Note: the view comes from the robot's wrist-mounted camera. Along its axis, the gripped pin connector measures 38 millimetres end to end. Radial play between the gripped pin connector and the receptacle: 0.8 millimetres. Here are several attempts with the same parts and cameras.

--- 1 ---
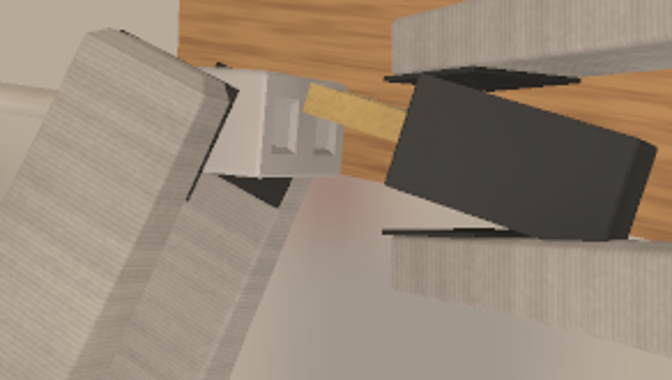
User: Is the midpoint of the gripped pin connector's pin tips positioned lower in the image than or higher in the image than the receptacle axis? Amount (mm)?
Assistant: Higher, 3 mm
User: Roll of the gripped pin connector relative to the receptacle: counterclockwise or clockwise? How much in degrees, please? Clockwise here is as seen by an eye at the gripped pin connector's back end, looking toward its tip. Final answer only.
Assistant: Clockwise, 2°
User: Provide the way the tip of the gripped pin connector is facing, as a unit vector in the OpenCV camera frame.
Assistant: [-0.87, -0.30, 0.39]

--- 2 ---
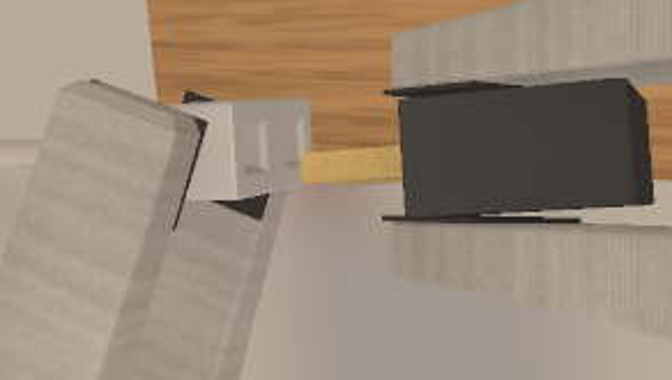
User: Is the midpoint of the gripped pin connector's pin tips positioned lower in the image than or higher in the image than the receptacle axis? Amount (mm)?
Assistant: Lower, 3 mm
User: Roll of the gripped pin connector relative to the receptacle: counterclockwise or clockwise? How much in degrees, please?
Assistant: Clockwise, 6°
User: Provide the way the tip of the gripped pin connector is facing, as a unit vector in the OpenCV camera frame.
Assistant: [-0.91, 0.08, 0.40]

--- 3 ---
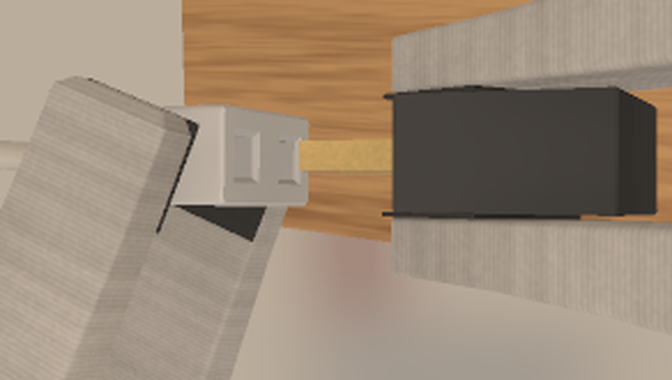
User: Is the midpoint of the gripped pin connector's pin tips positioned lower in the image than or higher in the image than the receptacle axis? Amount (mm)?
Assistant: 0 mm
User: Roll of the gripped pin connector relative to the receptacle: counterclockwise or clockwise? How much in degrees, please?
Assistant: 0°
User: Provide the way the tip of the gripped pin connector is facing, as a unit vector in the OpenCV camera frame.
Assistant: [-0.88, 0.01, 0.47]

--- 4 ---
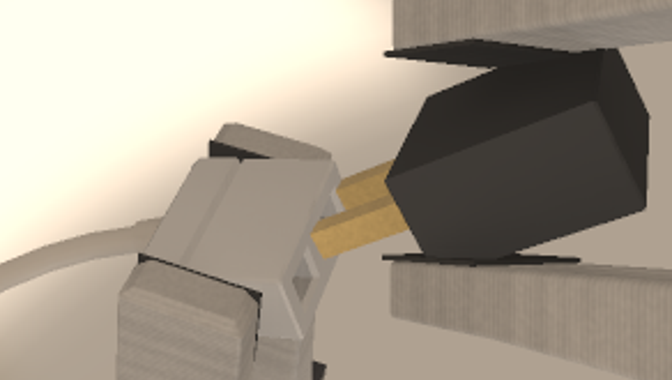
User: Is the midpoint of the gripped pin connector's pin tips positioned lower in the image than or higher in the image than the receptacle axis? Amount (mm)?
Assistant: Higher, 4 mm
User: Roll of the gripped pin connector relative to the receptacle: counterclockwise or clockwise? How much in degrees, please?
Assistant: Clockwise, 16°
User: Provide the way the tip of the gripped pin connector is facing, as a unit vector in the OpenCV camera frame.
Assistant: [-0.82, 0.34, 0.46]
